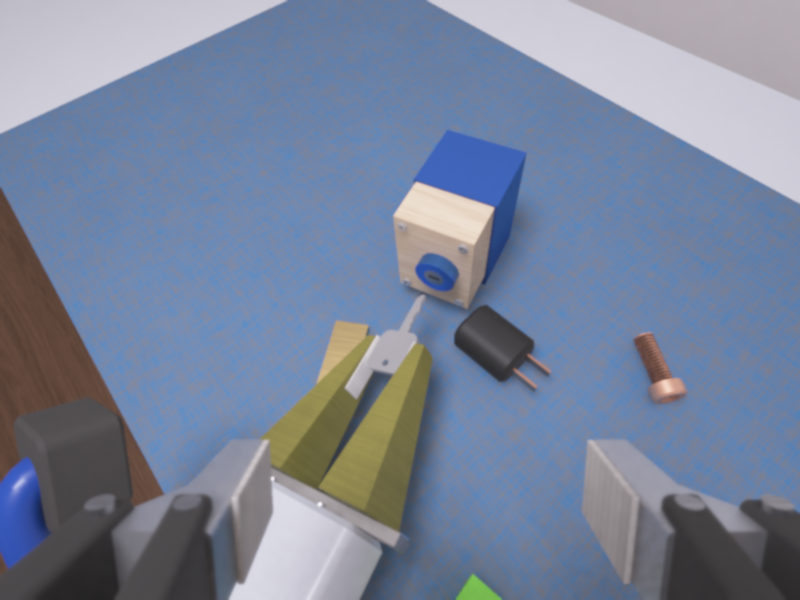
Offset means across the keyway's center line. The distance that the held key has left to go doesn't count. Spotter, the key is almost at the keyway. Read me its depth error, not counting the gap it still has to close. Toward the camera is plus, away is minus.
-2.8 mm
